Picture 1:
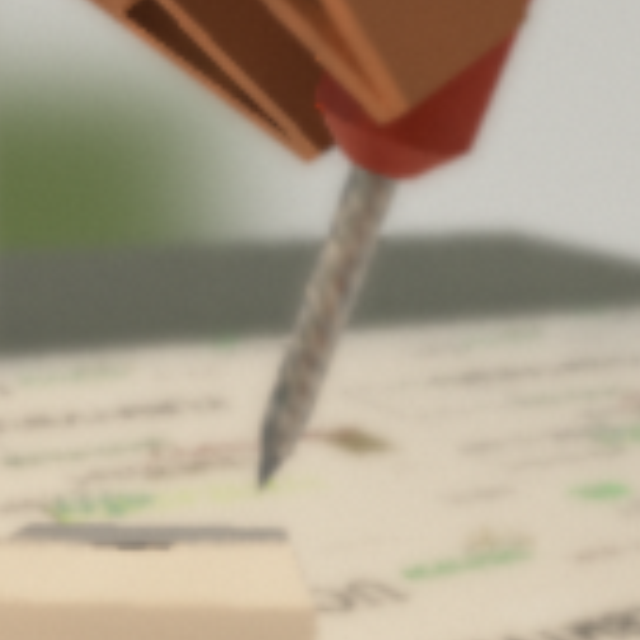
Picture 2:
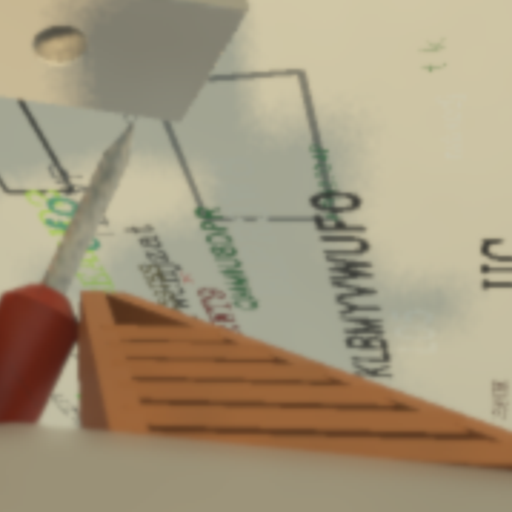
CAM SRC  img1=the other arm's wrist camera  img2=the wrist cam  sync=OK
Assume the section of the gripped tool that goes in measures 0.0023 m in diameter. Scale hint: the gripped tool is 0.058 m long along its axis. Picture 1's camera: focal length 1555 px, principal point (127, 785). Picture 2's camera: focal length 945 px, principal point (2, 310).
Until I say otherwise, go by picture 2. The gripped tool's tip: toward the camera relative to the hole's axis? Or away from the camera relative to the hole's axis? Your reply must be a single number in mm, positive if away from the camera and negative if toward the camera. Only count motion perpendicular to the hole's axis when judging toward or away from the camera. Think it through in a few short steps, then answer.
Picture 2: leading end at (132, 125), hole at (60, 46)
Picture 1: leading end at (259, 490), hole at (135, 545)
Let g be the gap along the axis, d the offset away from picture 2's camera, and s the offset to the right in picture 2
s ≈ 5.7 mm
In picture 2 it looks 6.6 mm out along the axis: 0.75 g + 0.66 d - 0.03 s = 6.6
In picture 1 it looks 6.2 mm across the axis (right is positive): 0.97 d - 0.24 s = 6.2
Solving: g = 2.2 mm, d = 7.8 mm
Answer: 7.8
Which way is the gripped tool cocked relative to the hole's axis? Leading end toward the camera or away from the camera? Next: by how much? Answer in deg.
Toward, 10°
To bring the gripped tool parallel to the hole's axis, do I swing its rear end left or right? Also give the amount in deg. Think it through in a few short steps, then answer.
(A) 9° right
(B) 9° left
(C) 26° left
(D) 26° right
Leading end at (132, 125)
20 mm back along its center line: (31, 333)
If it were straight, that would be at (142, 340)
The difference has a component of 111.3 px left
At about 12.78 px/mm, that's 111.3 / 12.78 = 8.7 mm
Its rear end leans asin(8.7 / 20) = 26° that way, so its leading end points right
Answer: D
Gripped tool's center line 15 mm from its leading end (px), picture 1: (368, 194)
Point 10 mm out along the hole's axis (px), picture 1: (139, 317)
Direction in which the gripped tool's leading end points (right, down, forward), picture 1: [-0.27, 0.76, 0.59]
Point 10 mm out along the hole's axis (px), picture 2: (61, 150)
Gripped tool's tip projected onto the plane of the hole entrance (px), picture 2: (131, 104)
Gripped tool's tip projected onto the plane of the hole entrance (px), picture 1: (258, 534)
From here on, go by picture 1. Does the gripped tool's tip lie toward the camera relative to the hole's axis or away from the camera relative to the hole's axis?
Away
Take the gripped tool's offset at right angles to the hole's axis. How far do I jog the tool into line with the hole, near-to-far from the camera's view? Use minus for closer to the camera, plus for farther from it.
-7.6 mm
